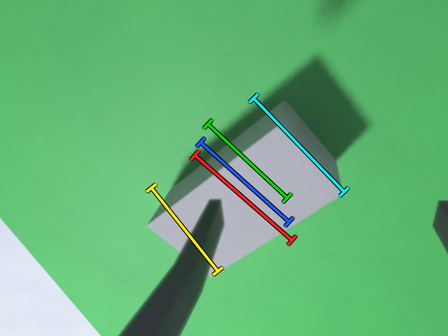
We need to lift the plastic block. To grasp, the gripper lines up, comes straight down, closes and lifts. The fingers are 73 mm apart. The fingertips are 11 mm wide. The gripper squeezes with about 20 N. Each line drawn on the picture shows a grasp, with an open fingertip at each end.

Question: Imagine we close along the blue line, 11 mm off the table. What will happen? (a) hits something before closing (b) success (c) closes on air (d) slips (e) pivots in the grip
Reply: b
